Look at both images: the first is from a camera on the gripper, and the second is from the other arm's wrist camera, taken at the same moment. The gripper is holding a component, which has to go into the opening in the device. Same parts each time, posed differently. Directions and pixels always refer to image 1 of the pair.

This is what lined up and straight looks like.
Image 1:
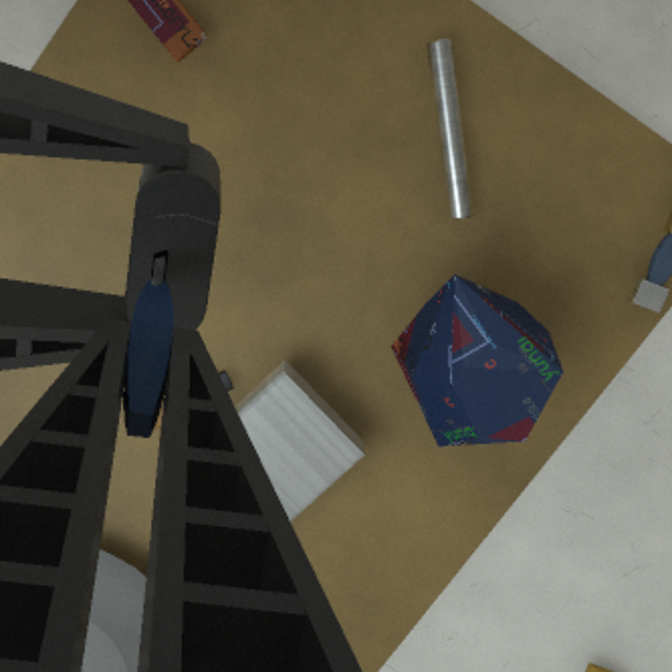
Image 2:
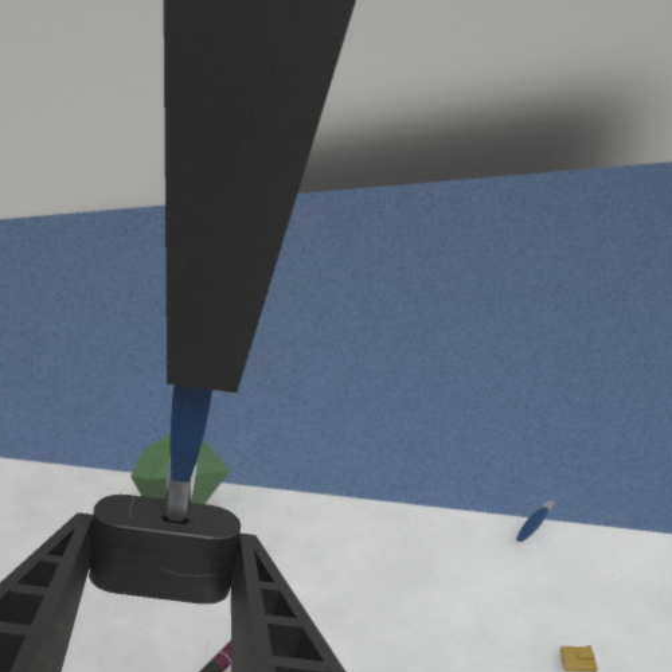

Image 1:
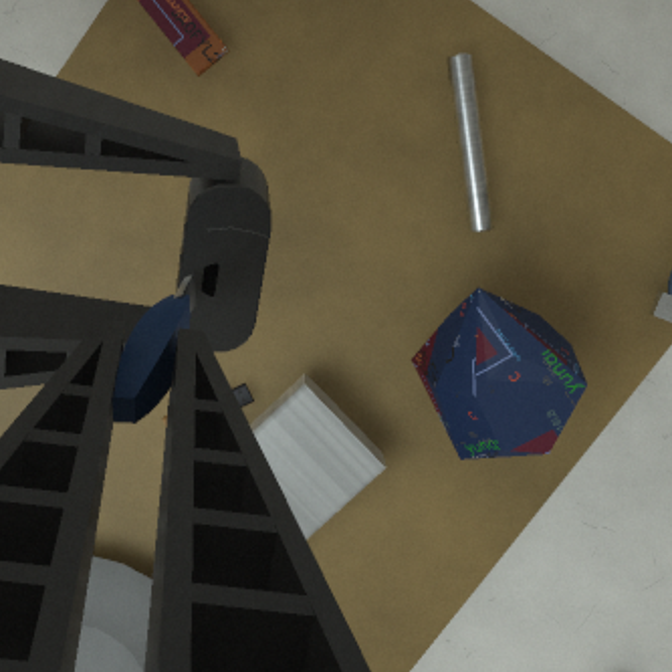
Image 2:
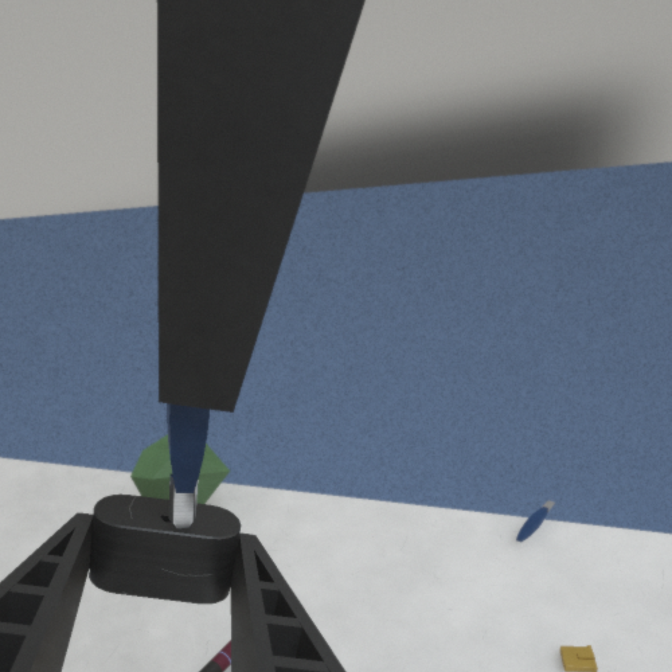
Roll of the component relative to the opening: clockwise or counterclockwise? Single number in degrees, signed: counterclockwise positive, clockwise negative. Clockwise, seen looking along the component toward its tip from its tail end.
10
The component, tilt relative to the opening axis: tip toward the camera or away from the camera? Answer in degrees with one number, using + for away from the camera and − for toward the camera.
5
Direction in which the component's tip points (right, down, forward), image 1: [0.17, -0.31, 0.94]

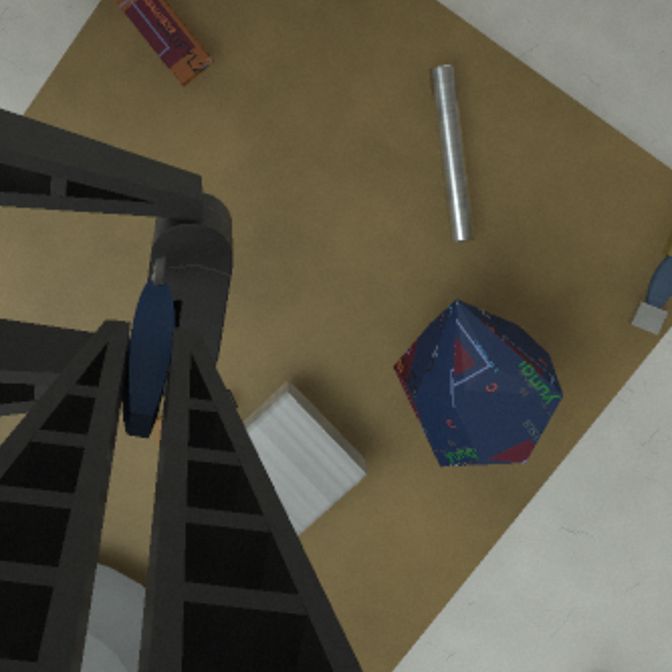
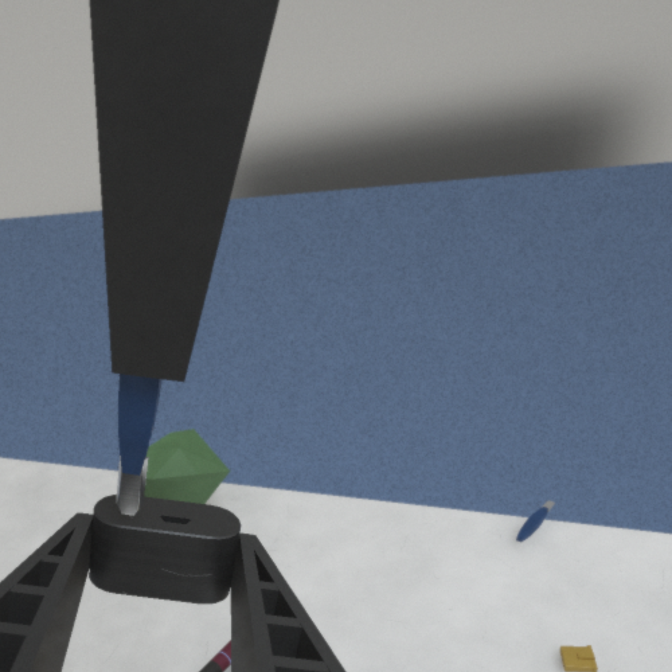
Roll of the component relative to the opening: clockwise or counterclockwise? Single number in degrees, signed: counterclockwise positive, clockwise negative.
-3
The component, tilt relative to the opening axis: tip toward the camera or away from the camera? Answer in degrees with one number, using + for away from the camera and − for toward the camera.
0
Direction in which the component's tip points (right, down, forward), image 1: [0.02, -0.41, 0.91]
